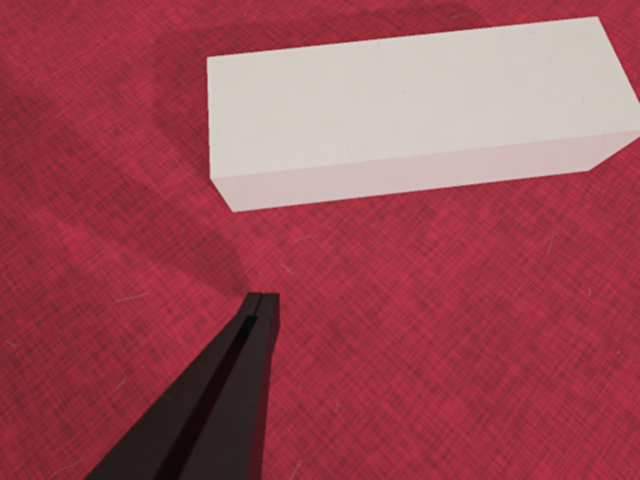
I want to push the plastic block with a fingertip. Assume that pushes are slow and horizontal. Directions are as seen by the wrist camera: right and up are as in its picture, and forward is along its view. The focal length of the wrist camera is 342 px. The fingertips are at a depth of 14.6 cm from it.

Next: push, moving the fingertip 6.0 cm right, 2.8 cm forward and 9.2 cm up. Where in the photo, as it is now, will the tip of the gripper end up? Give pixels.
[389, 118]

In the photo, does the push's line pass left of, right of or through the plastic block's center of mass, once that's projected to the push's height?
Left of it

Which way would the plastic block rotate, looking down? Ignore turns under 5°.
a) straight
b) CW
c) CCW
b

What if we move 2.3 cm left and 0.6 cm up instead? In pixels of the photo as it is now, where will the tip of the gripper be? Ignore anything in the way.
[210, 297]
